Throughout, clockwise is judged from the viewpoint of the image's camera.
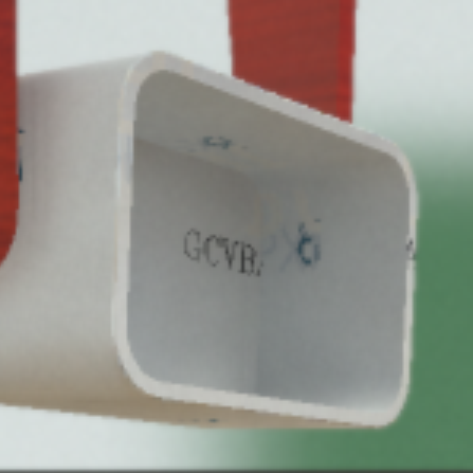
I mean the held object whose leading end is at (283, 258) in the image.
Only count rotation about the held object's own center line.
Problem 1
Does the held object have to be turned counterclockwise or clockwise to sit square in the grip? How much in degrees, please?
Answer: Counterclockwise, 6 degrees
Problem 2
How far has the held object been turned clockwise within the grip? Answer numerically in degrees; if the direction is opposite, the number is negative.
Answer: 6
